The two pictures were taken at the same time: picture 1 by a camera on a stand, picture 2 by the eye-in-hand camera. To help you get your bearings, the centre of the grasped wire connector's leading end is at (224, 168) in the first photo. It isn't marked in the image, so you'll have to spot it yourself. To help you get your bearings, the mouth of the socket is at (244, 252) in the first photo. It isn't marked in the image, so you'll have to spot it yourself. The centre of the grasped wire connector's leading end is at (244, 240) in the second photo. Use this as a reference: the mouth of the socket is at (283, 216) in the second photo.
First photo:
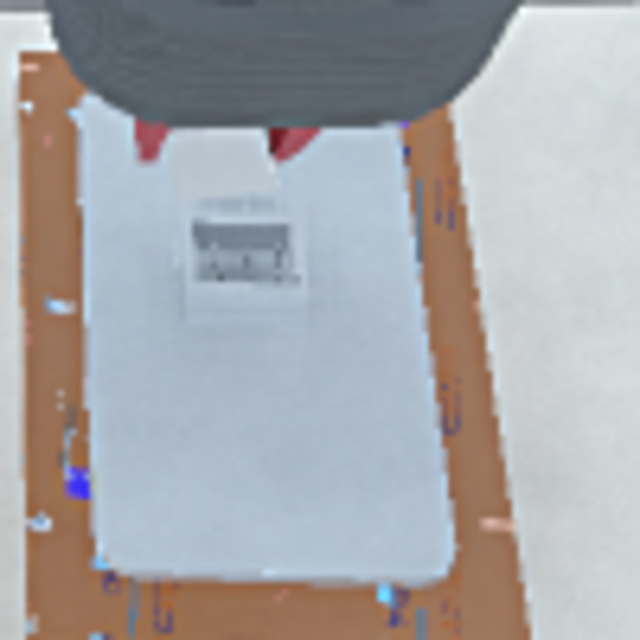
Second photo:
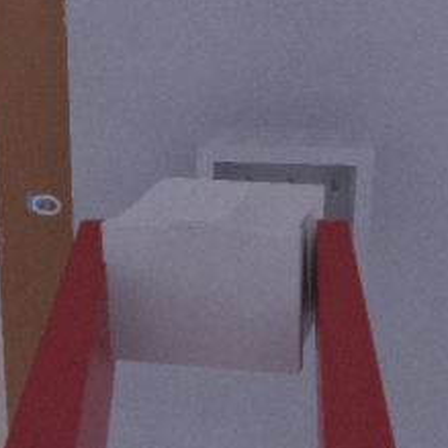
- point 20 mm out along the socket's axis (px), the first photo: (252, 184)
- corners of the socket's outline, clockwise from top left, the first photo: (192, 221), (290, 224), (296, 284), (196, 281)
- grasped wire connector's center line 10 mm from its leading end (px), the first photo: (217, 133)
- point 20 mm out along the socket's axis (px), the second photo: (287, 266)
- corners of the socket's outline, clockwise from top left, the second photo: (213, 161), (357, 165), (350, 269), (212, 266)
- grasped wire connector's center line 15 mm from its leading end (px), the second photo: (212, 283)
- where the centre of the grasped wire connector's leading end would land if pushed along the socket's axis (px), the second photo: (245, 192)
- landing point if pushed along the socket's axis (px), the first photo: (216, 239)
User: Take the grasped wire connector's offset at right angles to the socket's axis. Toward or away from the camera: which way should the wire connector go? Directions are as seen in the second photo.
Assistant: Away from the camera
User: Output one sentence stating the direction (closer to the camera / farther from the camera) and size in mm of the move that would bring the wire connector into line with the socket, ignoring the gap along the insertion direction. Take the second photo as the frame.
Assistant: Move it 3.6 mm farther from the camera.
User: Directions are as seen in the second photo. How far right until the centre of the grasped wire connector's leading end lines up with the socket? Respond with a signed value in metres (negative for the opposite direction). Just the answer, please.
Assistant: 0.0050
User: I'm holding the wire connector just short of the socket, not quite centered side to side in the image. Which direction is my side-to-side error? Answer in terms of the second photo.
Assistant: Leftward.
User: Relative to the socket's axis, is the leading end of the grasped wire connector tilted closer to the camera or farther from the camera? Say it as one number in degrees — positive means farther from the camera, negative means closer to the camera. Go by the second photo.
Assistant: 1
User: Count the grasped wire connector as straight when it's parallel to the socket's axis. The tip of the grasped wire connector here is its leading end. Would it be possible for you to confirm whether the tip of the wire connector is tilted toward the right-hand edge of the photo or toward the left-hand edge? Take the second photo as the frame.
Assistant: It is tilted toward the right-hand edge.
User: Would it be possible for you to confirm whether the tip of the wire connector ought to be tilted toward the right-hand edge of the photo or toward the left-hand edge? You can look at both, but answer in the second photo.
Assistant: It ought to be tilted toward the left-hand edge.
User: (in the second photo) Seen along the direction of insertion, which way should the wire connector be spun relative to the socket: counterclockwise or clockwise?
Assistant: It should be spun clockwise.
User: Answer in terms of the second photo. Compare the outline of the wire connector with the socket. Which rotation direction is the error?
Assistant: Counterclockwise
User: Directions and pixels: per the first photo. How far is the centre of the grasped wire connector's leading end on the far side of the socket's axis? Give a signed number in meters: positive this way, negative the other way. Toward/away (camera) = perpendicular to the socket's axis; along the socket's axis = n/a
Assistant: 0.0024
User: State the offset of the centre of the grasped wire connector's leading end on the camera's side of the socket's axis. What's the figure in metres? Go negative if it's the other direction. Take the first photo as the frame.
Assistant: -0.0024
